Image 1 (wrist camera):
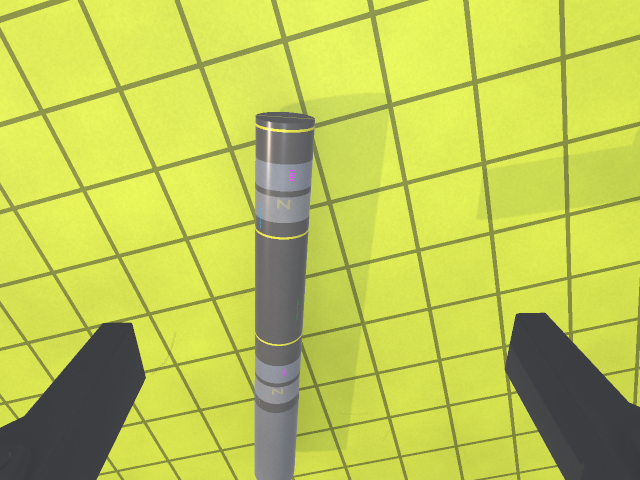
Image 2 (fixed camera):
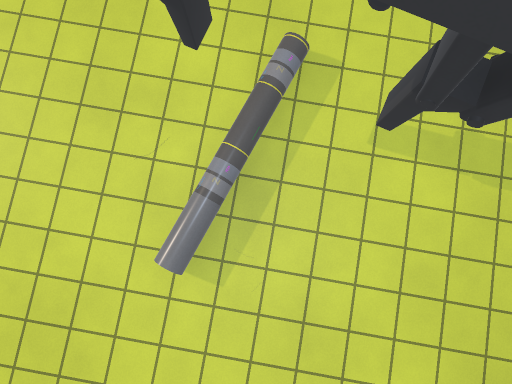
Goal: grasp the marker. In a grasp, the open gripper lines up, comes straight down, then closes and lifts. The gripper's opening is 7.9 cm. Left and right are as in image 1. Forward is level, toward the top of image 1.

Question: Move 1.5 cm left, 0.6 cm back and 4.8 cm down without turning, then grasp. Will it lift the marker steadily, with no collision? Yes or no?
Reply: Yes

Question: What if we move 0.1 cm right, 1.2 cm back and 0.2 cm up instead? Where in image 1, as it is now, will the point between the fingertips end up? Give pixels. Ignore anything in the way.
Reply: (327, 399)

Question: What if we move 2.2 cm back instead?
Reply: (323, 422)

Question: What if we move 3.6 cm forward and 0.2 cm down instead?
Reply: (325, 184)

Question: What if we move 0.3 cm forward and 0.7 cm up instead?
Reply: (324, 358)
